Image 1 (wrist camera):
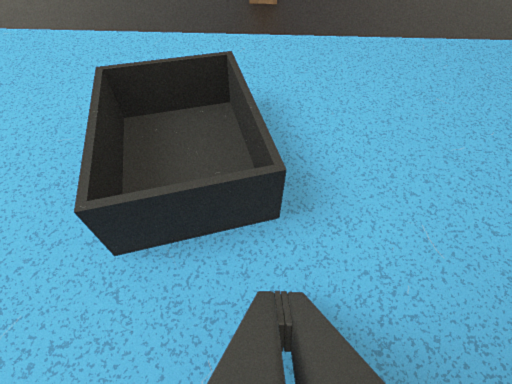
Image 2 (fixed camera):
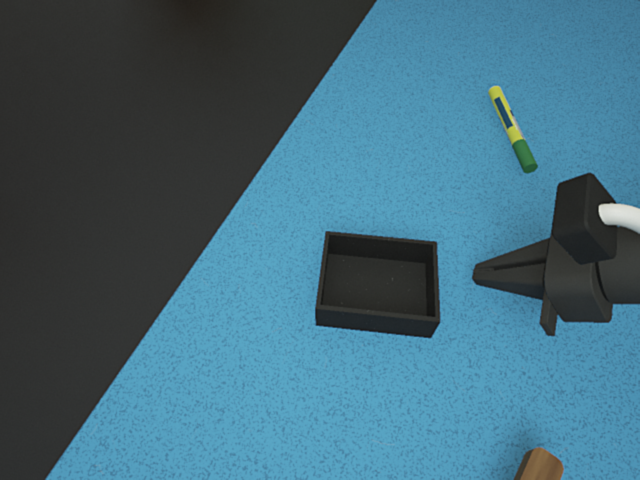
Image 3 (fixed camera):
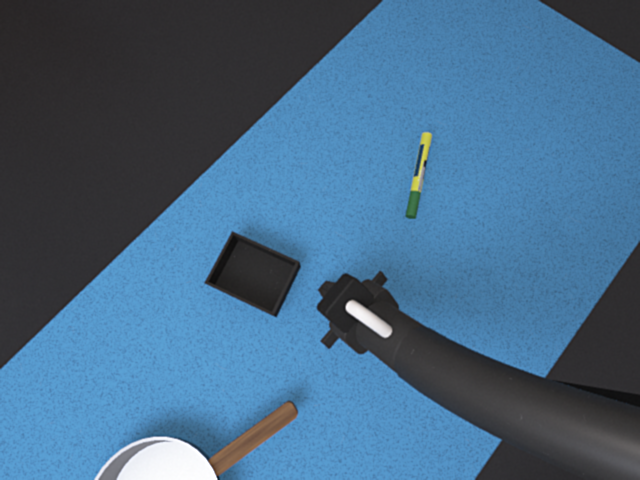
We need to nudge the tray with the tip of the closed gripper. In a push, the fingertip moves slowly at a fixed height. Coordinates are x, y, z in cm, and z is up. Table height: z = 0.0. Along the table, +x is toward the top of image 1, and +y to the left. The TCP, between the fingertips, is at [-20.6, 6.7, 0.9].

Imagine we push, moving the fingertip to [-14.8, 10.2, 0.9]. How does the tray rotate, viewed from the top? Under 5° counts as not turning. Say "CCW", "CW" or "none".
none

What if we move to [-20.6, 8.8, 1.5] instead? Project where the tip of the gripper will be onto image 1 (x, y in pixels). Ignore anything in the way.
[226, 297]

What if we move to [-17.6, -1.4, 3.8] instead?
[497, 198]
